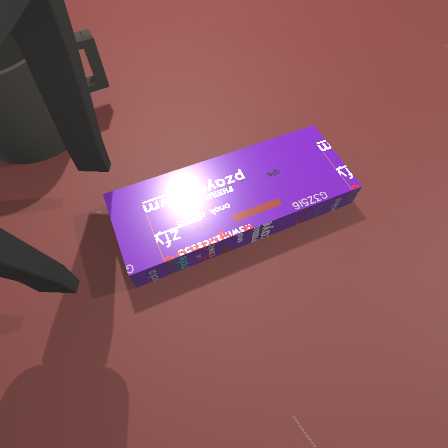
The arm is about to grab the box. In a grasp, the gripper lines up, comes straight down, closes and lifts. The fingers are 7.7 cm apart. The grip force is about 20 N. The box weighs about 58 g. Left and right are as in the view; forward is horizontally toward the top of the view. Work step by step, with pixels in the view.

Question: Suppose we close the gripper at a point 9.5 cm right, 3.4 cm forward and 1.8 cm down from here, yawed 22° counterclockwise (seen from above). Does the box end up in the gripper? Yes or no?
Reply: Open fingertips: (213, 154) and (249, 238)
Their height above the table: 1.4 cm
Way in: clear.
The fingers overlap it by 0.7 cm from their tips.
Width at the pads: 6.6 cm
Once gripped, the pads press on it head-on.
Weight: about 58 g
Center of mass: (233, 198), 0.2 cm horizontally from the middle of where it's gripped
The pads can hold that.
Answer: Yes
